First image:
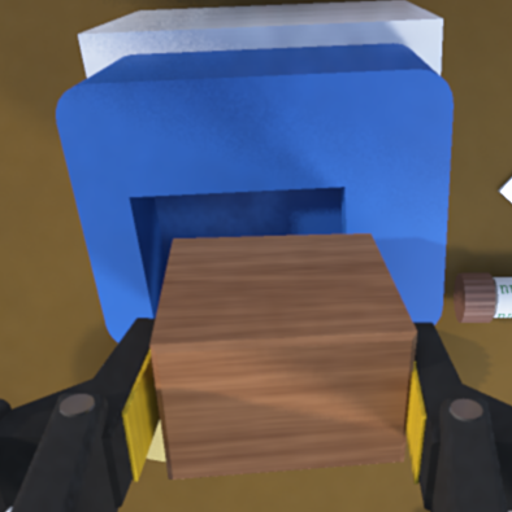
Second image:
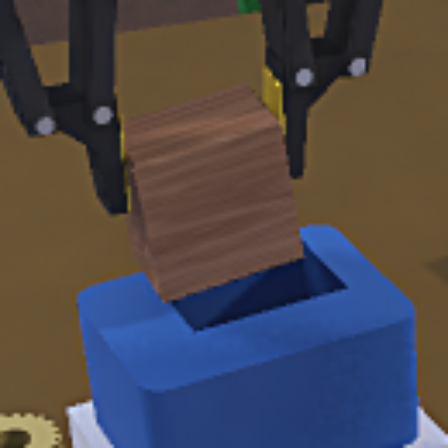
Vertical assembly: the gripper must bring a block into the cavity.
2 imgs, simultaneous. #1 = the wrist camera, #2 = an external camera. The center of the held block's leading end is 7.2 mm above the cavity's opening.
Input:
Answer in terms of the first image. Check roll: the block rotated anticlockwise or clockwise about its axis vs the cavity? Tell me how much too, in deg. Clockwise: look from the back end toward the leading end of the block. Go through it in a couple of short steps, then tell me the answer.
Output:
Across its leading end, its midline runs from [184, 295] to [362, 288]
Matched to the cavity, that would run from [184, 300] to [362, 283]
So it's rolled about 3° clockwise
Answer: 3 degrees clockwise
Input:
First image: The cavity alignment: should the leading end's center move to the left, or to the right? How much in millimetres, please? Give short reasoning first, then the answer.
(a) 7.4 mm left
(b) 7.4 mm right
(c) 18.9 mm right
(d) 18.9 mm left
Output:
Leading end at [275, 291], cavity at [245, 260]
Gap along the axis ≈ 7.2 mm
Pushed straight in, it lands at [276, 276]
Its miss has a component of 32.8 px to the right
Scale that way ≈ 4.43 px/mm
Offset = 32.8 / 4.43 = 7.4 mm
Answer: a
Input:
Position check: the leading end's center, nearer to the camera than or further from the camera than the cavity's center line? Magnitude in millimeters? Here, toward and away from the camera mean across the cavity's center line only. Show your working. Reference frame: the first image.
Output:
The first image: leading end at [275, 291], cavity at [245, 260]
The second image: leading end at [219, 260], cavity at [249, 284]
Let g be the gap along the axis, d the offset away from the first image's camera, and s the offset to the right in the first image
s ≈ 7.4 mm
In the first image it looks 5.6 mm out along the axis: 0.43 g + 0.9 d - 0.05 s = 5.6
In the second image it looks 7.3 mm out along the axis: 0.87 g + 0.49 d - 0.07 s = 7.3
Solving: g = 7.2 mm, d = 3.2 mm
Answer: 3.2 mm further
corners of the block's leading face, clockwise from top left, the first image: [178, 241], [365, 235], [360, 336], [189, 344]
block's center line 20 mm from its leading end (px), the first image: [280, 339]
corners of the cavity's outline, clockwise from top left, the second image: [152, 280], [301, 239], [348, 287], [194, 332]
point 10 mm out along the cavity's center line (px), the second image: [246, 252]
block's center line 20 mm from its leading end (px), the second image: [206, 197]
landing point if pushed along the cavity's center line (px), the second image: [221, 283]
